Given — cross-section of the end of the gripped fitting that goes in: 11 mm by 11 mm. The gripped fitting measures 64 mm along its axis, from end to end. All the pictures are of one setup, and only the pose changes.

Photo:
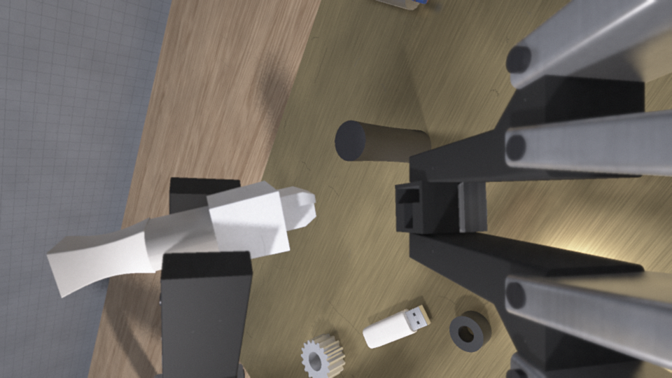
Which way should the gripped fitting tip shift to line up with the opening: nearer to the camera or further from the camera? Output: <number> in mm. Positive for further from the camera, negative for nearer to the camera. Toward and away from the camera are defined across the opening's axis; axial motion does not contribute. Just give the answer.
-12.9

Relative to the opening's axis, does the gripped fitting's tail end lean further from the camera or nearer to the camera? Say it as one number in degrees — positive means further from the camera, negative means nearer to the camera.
3

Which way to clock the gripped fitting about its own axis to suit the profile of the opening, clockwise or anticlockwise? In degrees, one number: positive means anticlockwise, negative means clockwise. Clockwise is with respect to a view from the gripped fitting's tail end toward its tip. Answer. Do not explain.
13

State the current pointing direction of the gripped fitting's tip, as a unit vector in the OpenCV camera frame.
[0.92, -0.22, 0.32]

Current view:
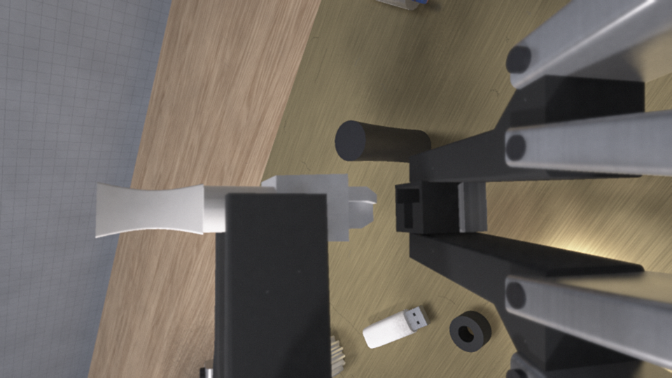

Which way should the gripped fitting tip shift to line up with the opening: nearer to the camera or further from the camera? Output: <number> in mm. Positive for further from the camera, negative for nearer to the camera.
0.0

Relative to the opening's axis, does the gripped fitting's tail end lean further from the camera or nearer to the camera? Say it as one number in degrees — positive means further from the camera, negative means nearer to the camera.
0

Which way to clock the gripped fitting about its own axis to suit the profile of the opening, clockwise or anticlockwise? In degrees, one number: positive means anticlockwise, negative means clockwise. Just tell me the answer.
0

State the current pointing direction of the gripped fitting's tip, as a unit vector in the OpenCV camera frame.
[0.93, 0.01, 0.36]

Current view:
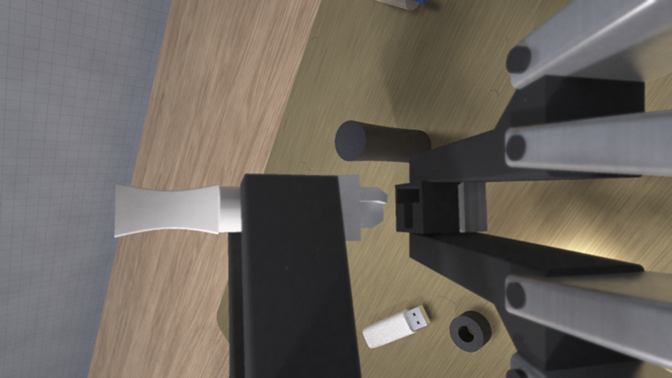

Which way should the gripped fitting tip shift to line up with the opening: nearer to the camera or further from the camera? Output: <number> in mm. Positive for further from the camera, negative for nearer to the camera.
-0.1

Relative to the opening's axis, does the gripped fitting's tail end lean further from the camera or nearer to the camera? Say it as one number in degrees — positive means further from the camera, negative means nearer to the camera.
0

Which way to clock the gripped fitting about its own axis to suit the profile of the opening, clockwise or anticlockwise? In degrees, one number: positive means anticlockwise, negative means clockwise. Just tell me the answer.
0

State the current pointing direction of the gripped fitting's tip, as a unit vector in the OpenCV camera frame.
[0.93, 0.01, 0.36]

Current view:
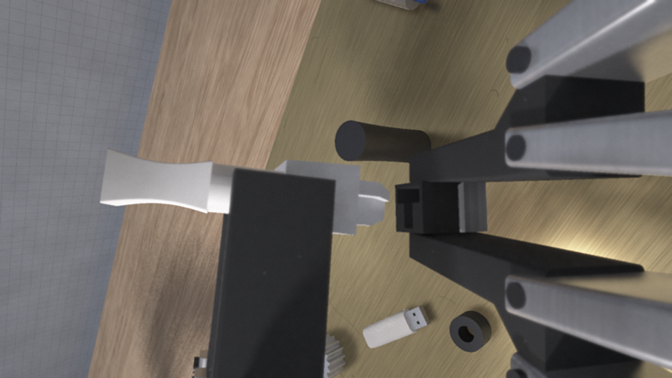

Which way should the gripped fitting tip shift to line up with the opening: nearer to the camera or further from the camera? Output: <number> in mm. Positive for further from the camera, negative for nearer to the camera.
4.4

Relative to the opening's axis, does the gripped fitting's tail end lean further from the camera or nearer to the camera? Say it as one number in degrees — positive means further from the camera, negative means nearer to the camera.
3

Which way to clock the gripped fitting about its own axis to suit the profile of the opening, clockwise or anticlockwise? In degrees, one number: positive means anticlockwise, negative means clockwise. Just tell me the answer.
-1

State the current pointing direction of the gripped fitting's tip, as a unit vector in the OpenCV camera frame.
[0.95, 0.11, 0.31]

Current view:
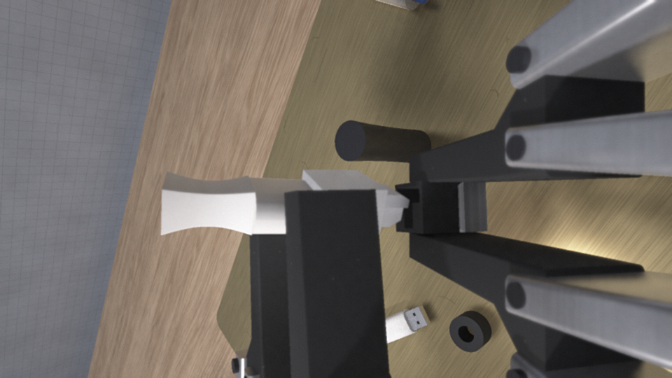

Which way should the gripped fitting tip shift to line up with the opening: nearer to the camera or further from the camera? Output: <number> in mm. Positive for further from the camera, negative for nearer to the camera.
-3.4

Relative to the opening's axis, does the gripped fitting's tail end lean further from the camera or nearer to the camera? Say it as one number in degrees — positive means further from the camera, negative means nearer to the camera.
1

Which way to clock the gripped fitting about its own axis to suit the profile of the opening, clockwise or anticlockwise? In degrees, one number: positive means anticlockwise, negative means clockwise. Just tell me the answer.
21

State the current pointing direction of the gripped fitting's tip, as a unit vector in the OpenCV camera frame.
[0.94, 0.04, 0.35]

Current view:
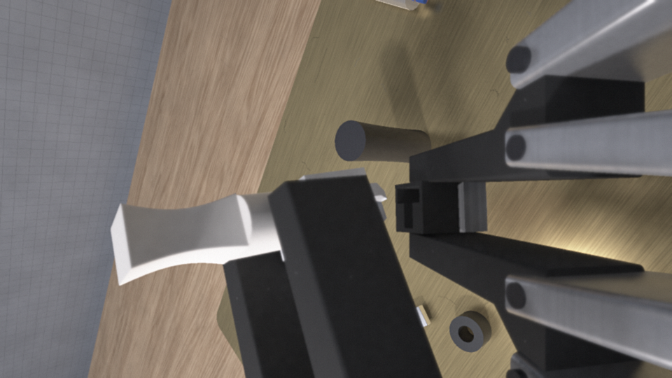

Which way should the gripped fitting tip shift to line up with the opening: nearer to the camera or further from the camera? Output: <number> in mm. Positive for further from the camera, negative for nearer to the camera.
0.0

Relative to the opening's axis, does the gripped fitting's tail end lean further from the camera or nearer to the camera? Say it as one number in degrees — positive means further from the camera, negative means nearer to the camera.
-17

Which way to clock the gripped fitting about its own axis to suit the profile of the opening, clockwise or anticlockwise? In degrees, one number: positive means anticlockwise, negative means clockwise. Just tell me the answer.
-17

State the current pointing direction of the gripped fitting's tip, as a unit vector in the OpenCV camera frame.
[0.78, -0.08, 0.62]

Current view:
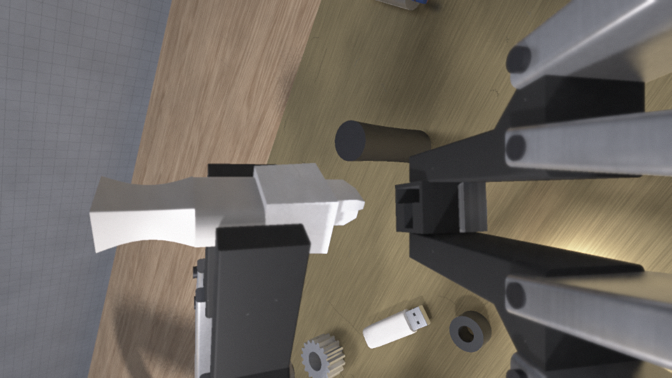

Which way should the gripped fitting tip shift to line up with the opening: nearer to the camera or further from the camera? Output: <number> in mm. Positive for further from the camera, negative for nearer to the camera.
-5.2

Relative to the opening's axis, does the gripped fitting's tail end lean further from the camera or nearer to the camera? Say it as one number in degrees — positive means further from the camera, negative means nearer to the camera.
-1

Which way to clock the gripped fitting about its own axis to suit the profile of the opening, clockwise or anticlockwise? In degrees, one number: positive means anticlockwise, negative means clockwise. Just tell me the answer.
36

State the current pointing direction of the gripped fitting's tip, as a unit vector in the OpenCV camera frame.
[0.93, -0.01, 0.38]

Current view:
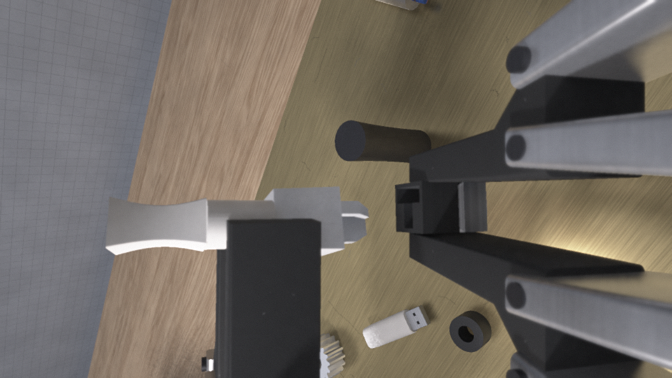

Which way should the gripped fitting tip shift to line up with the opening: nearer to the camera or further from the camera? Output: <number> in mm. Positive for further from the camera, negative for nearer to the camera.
-6.7

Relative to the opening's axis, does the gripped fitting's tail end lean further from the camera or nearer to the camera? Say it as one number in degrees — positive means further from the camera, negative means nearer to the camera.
-1

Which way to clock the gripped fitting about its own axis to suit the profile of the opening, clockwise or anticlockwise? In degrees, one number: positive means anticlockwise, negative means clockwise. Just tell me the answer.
-11

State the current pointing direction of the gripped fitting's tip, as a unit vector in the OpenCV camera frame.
[0.93, 0.02, 0.38]
